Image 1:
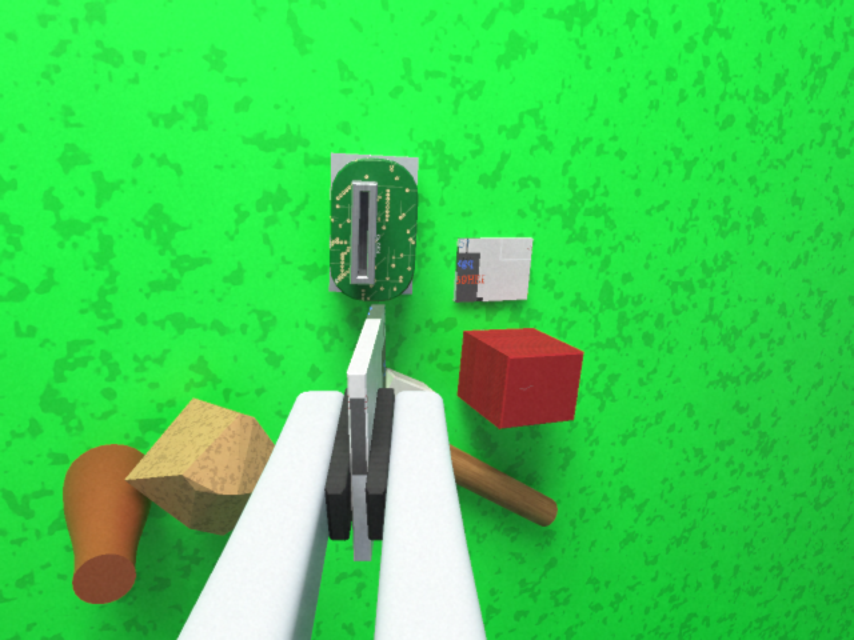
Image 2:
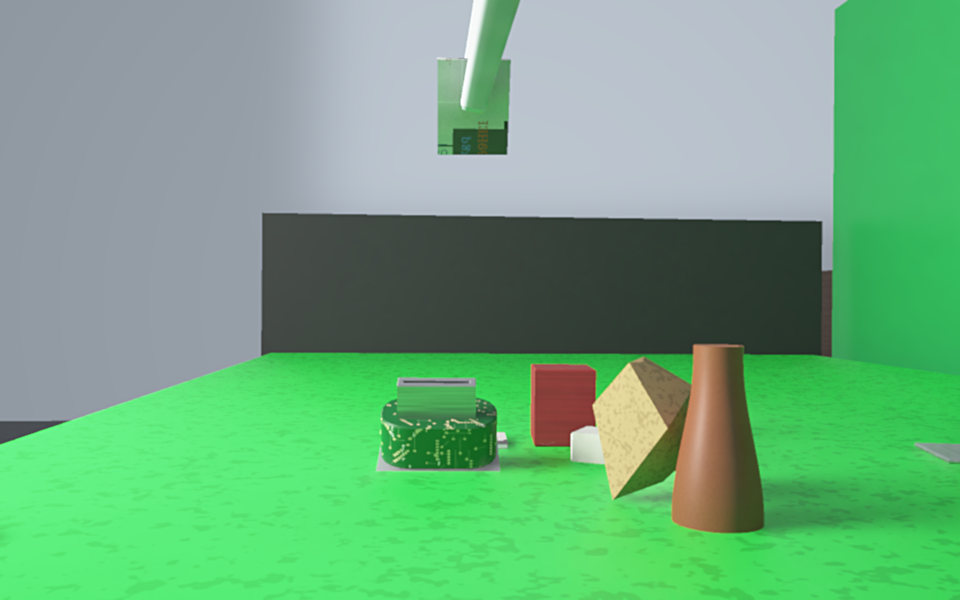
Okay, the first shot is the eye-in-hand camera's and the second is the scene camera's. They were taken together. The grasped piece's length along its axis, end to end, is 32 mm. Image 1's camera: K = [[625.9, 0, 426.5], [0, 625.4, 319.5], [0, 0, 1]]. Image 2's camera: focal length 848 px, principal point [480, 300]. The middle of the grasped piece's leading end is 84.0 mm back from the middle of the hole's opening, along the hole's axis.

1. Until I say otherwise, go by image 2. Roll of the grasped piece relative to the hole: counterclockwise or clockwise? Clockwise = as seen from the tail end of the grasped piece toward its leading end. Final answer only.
counterclockwise
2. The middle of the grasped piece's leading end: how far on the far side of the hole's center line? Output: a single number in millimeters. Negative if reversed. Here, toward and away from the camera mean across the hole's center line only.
3.0
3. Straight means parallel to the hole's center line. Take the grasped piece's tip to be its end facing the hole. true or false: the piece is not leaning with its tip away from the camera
false
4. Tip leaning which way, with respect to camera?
Away from the camera.
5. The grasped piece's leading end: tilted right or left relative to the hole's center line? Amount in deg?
0°
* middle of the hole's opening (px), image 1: [363, 235]
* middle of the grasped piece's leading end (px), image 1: [379, 375]
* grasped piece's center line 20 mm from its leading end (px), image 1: [368, 427]
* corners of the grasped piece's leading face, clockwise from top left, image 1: [371, 304], [384, 304], [387, 442], [374, 442]
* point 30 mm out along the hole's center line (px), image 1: [363, 250]
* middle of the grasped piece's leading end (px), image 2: [472, 154]
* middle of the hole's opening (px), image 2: [436, 381]
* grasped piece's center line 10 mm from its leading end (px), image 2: [472, 125]
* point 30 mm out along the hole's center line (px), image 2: [436, 305]
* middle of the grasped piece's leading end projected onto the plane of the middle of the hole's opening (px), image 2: [469, 378]
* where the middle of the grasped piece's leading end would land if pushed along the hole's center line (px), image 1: [372, 277]
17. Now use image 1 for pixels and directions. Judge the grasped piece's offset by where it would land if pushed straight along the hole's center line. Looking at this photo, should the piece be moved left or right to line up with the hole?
It should be moved left.
